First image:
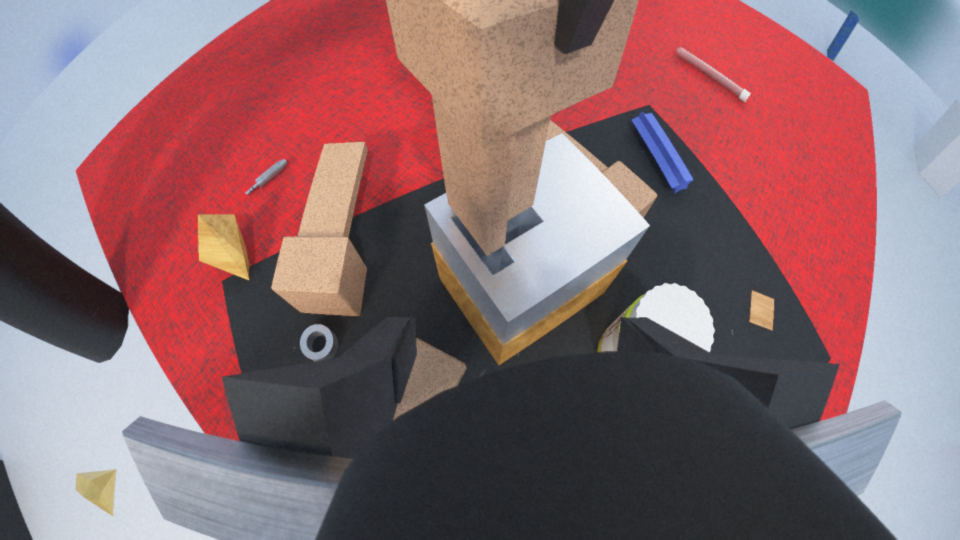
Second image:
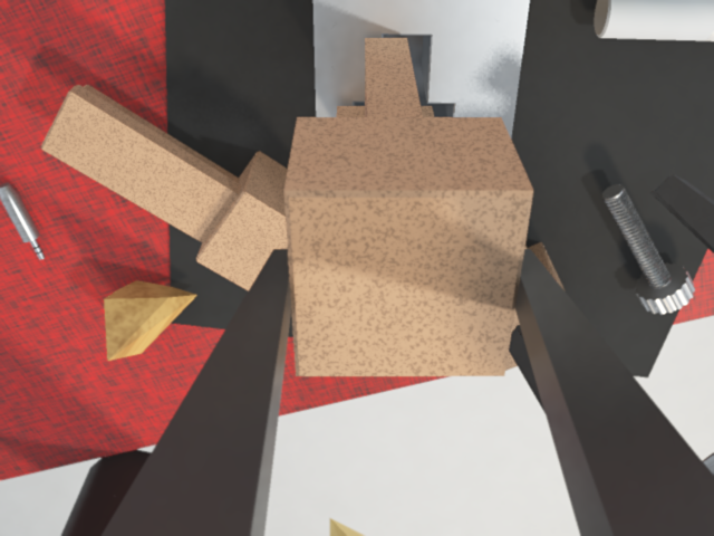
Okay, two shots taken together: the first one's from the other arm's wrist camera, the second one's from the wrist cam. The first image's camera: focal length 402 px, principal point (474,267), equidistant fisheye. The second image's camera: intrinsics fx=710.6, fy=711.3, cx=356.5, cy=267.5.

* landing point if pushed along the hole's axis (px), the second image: (384,83)
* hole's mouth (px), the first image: (502,226)
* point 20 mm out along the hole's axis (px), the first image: (504,203)

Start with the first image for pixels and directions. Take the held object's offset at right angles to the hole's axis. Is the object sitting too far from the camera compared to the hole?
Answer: Yes

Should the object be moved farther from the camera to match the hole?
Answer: No
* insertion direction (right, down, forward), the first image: [0.02, 0.41, 0.91]
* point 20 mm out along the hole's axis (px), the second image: (406,106)
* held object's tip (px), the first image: (496,212)
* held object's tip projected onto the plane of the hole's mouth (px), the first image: (496,214)

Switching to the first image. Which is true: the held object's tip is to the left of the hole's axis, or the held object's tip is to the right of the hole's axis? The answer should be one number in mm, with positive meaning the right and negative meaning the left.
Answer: -4

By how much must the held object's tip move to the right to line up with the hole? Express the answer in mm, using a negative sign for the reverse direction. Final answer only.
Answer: 4
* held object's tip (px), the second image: (384,85)

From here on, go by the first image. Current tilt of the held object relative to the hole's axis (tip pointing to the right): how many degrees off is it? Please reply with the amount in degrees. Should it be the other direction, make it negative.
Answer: 0
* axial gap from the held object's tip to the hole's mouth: 2 mm

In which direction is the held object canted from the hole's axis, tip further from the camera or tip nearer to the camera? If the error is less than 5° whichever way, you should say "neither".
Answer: neither
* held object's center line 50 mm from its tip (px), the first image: (499,145)
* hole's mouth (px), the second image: (404,87)
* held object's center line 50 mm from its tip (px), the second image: (390,144)

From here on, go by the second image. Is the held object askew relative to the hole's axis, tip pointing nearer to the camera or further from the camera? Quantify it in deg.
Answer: nearer, 1°

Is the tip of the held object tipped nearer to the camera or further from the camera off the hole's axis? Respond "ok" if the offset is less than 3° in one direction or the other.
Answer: ok
